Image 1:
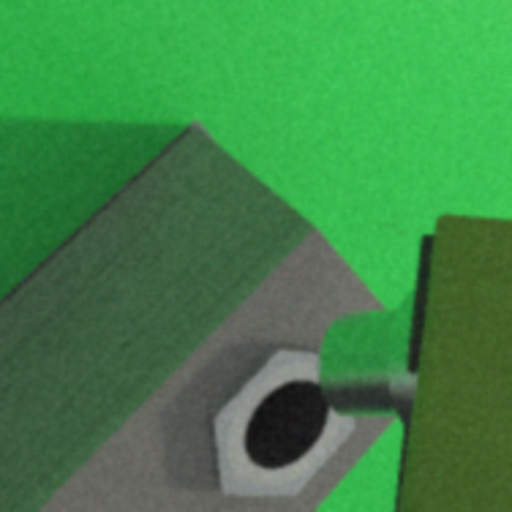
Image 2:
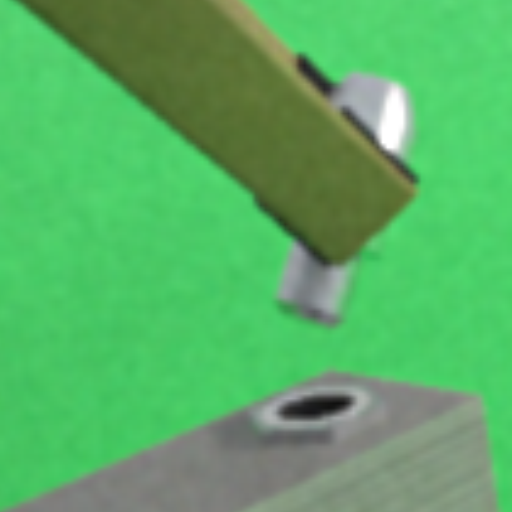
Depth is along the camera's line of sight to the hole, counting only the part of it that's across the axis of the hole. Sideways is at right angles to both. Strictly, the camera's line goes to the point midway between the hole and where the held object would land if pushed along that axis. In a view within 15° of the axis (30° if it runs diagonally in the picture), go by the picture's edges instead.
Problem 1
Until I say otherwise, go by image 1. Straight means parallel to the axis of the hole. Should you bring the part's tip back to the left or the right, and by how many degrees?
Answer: The right, 34°
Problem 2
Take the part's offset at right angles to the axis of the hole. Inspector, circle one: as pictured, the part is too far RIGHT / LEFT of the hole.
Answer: Right
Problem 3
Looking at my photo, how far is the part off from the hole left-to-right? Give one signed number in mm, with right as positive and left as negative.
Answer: +9 mm
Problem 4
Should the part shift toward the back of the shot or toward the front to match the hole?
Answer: Toward the back
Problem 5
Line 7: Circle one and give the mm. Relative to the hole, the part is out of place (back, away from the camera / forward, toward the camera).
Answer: Forward, toward the camera, 10 mm
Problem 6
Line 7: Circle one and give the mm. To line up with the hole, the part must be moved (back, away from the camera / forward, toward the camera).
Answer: Back, away from the camera, 10 mm
